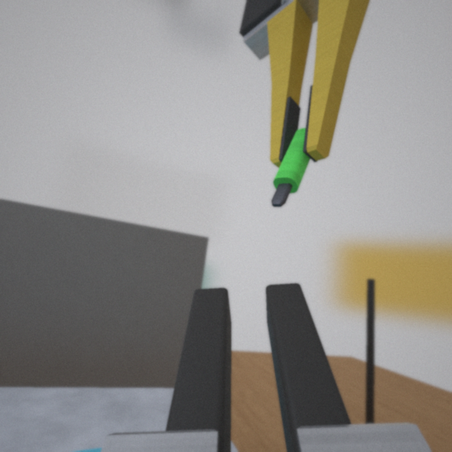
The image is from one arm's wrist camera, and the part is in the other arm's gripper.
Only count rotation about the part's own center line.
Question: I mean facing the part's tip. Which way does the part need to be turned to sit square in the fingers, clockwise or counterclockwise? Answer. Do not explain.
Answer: counterclockwise
